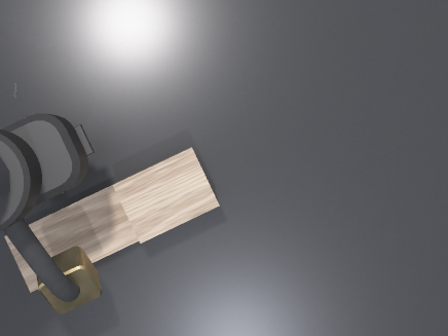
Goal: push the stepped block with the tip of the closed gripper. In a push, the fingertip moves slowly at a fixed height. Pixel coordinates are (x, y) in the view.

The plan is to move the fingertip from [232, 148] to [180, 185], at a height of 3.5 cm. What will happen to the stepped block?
It slides along with almost no turn.
